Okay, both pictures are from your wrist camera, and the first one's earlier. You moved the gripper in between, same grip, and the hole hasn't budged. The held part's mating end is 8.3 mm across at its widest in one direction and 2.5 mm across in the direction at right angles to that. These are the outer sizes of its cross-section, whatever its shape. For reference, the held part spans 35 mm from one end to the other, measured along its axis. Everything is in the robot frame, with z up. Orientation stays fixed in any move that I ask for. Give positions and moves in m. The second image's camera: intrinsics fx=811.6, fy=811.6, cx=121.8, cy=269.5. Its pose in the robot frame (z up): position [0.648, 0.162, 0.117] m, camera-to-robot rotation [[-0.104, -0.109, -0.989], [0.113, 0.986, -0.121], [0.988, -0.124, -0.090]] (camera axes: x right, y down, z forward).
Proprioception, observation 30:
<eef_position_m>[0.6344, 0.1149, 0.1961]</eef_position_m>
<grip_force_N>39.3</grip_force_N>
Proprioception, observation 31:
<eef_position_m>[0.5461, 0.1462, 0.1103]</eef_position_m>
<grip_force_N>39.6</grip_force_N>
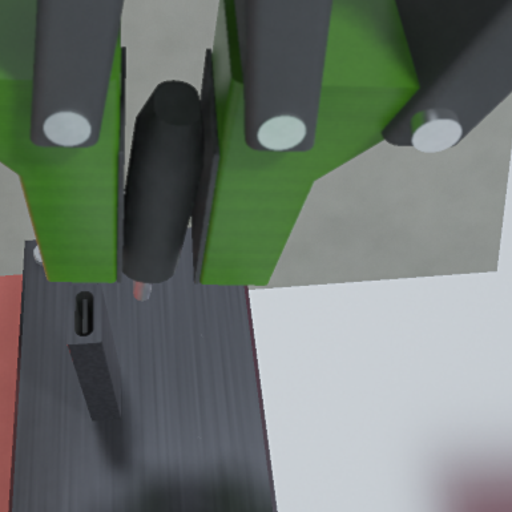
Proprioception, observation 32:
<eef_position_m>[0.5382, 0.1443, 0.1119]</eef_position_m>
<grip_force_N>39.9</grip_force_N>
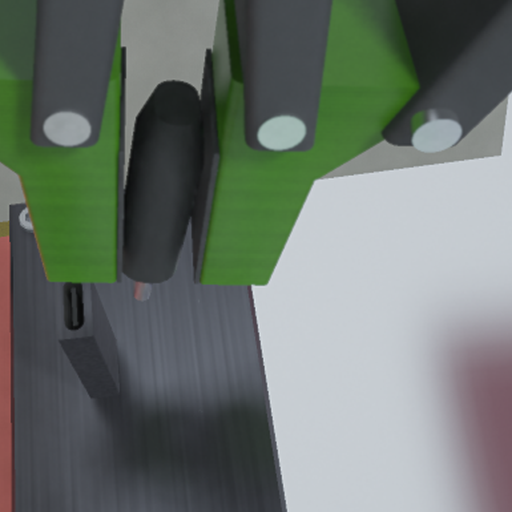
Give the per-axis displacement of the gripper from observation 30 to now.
[-0.0962, 0.0294, -0.0842]

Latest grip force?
39.9 N
